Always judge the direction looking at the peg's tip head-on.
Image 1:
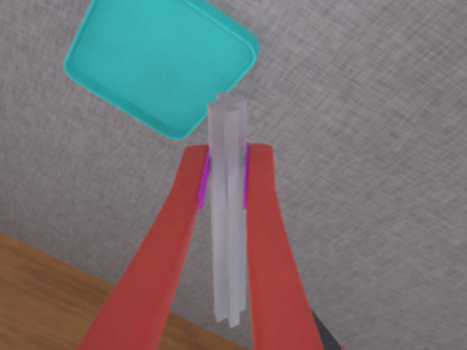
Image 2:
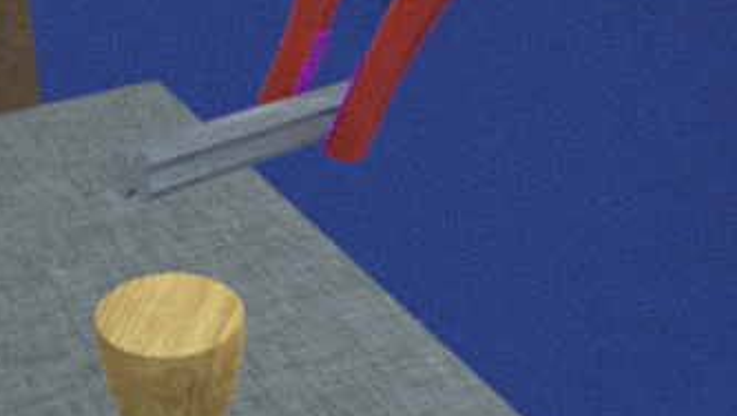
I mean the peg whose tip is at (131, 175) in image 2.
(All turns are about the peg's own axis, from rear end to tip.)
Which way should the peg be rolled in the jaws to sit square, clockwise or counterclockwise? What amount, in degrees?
Counterclockwise, 22°
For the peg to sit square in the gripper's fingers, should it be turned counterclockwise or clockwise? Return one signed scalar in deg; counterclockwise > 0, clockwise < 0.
22
